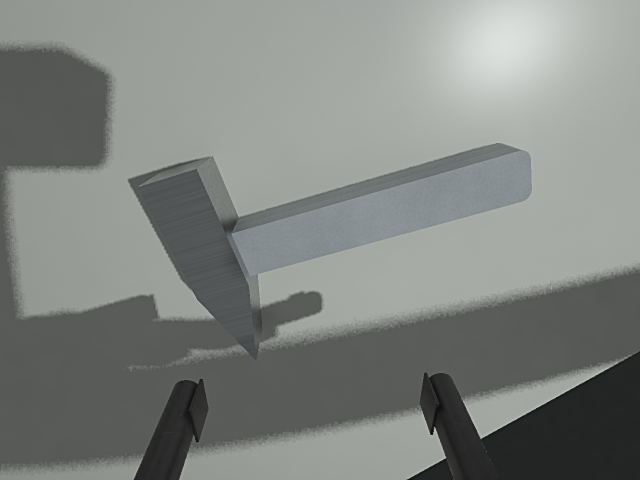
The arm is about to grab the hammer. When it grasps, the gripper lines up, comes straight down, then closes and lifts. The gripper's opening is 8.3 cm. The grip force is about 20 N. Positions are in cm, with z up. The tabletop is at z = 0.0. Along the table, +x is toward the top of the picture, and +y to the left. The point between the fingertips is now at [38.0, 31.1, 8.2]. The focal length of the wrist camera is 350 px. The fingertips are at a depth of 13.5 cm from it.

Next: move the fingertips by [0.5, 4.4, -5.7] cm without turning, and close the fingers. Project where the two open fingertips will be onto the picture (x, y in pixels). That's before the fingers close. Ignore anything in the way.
[148, 299] and [307, 295]

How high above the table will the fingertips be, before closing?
2.5 cm

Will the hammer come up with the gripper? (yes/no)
yes
